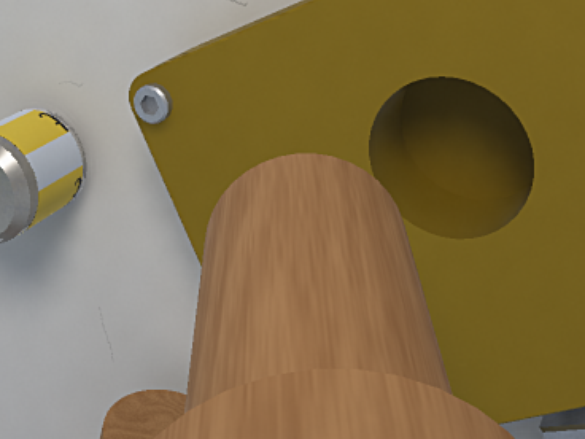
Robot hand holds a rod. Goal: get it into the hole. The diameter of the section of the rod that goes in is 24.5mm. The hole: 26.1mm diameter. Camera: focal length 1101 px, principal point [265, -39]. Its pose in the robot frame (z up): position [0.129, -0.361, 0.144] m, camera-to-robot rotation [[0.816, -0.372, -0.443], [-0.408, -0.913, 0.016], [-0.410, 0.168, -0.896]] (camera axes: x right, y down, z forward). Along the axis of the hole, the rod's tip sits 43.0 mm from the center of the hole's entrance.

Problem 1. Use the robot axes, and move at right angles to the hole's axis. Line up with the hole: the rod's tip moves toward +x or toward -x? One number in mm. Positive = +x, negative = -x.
+4.6
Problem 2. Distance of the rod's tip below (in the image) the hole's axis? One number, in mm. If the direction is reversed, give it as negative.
-2.4
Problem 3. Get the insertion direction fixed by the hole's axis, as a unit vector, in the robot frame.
[0.00, 0.00, -1.00]
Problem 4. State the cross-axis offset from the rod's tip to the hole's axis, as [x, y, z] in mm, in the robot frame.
[4.6, -5.0, 0.0]
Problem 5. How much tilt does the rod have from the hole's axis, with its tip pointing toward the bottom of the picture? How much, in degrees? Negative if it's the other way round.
-1
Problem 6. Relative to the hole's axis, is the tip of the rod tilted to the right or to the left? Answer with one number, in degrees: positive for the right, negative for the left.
-24
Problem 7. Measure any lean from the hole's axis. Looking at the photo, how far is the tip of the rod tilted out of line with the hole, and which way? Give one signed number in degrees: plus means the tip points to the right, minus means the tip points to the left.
-24°
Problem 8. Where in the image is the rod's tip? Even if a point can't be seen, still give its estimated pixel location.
[305, 248]
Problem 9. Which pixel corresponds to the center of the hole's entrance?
[449, 158]
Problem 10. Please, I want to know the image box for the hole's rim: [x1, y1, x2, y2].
[368, 76, 534, 238]
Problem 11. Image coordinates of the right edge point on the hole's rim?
[534, 171]
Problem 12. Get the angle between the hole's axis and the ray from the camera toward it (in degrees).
25
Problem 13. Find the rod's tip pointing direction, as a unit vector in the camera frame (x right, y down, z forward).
[0.00, -0.20, 0.98]
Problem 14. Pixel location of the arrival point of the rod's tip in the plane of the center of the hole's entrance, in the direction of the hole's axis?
[409, 137]
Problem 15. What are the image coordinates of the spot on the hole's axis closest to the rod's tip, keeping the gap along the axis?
[354, 277]
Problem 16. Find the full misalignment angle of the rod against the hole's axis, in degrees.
24
